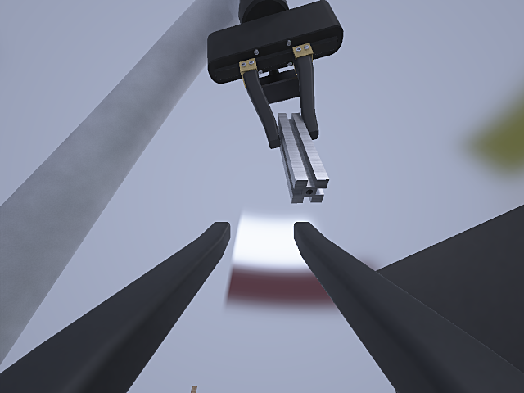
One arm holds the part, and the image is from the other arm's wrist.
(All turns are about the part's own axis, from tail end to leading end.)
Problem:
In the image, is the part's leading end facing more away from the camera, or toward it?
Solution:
Toward
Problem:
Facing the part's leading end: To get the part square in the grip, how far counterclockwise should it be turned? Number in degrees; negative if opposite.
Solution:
+13
